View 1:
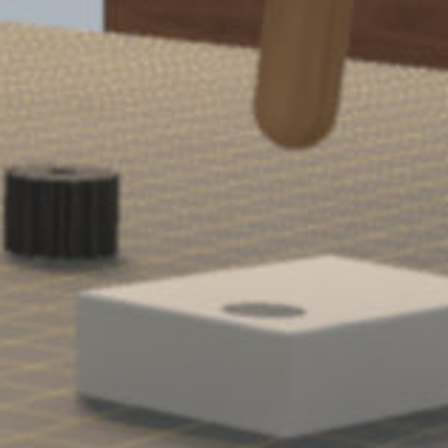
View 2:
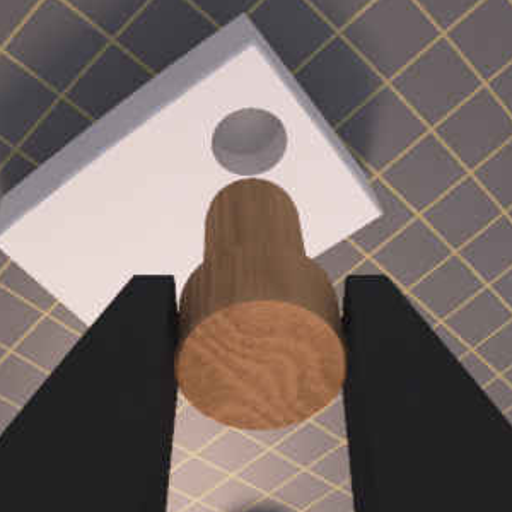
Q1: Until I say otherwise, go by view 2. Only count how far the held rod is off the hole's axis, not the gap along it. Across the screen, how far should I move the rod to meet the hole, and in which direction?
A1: 2.2 mm to the right
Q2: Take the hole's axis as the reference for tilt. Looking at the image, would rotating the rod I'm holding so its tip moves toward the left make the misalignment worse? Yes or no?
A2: No
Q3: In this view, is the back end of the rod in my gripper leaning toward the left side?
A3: Yes
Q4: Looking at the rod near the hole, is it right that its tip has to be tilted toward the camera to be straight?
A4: Yes
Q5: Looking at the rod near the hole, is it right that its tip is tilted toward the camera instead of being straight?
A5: No
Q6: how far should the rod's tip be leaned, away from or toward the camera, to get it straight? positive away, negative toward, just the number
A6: -5°
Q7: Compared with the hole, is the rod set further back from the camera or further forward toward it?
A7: Further forward
